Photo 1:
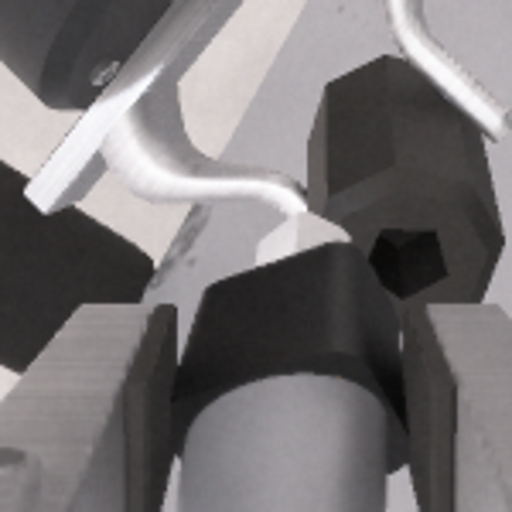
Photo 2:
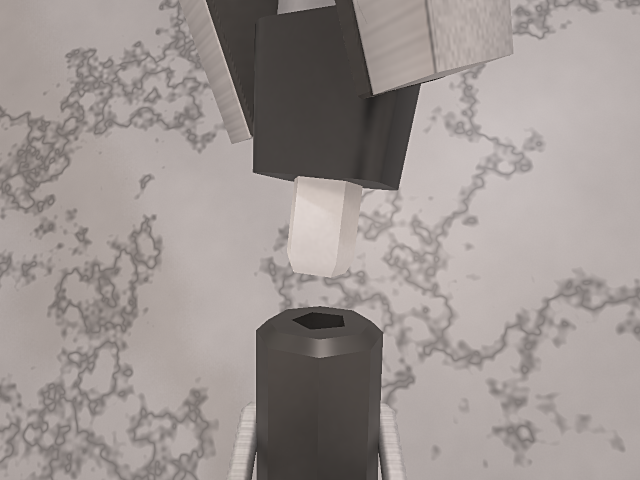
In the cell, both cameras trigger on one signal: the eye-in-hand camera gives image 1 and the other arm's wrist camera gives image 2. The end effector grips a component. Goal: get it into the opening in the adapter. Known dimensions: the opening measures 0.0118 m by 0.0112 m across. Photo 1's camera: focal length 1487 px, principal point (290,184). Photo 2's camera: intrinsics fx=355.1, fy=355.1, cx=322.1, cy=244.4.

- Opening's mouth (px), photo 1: (406,261)
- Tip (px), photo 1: (307,241)
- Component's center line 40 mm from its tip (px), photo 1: (282,469)
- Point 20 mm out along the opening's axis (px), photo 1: (414,346)
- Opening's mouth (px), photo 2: (320,320)
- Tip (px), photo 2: (316,270)
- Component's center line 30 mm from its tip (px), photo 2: (338,76)
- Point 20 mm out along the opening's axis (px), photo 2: (322,226)
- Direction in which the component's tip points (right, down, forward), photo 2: [-0.11, 0.99, 0.10]
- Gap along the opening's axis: 13.8 mm
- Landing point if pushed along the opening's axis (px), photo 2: (314,353)
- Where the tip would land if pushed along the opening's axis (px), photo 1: (307,187)

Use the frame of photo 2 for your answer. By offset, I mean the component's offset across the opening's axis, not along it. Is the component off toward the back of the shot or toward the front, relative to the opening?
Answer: Toward the front

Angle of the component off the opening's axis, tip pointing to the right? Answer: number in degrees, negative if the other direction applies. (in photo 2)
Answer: -6

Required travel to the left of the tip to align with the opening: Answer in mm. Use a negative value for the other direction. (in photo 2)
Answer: -0.9

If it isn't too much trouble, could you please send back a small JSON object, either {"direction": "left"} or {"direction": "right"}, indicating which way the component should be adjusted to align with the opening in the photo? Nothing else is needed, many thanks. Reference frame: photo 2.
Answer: {"direction": "right"}

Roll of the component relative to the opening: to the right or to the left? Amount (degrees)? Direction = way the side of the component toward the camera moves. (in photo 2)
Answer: Left, 27 degrees

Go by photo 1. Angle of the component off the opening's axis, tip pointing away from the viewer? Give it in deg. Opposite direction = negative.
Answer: -4

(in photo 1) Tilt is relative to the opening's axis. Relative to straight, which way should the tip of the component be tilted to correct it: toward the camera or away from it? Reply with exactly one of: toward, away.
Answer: away

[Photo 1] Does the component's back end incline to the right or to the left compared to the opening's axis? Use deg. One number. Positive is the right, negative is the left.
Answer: -4

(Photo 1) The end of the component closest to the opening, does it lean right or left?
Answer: It leans right.
